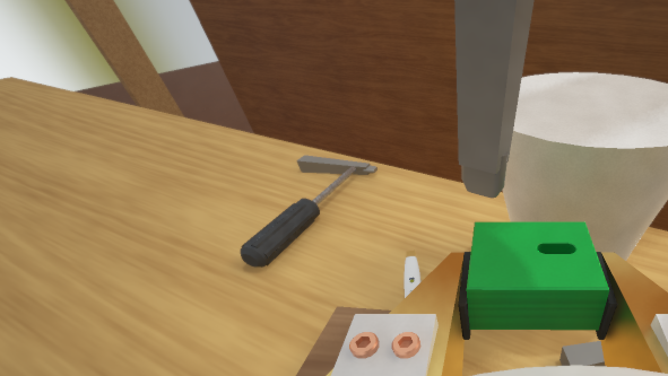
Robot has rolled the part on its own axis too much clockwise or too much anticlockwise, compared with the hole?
clockwise
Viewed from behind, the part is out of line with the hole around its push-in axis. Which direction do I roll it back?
Counterclockwise
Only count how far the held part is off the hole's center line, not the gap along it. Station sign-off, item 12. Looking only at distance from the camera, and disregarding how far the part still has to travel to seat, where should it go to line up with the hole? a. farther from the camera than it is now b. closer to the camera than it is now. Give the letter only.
a
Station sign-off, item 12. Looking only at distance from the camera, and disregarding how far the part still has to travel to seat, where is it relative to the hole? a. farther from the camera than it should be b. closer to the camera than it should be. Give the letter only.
b
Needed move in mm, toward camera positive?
-11.7 mm
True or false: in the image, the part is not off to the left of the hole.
False
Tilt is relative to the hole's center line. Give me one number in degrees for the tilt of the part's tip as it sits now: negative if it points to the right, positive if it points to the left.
+6°
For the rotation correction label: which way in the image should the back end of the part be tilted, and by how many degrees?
Left, 6°
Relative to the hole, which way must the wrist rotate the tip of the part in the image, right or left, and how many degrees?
Right, 6 degrees
